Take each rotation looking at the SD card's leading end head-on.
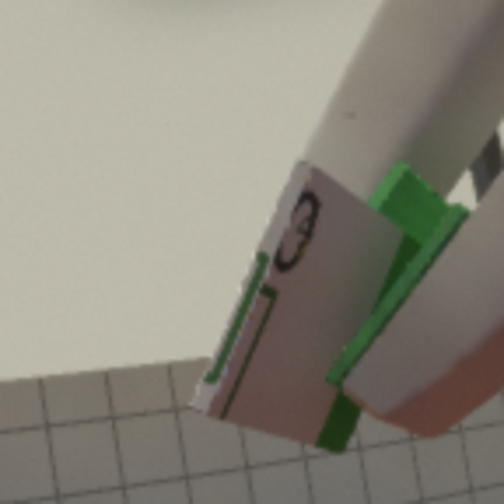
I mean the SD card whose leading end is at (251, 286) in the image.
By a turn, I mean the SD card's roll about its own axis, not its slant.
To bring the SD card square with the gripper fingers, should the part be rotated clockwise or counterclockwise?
clockwise
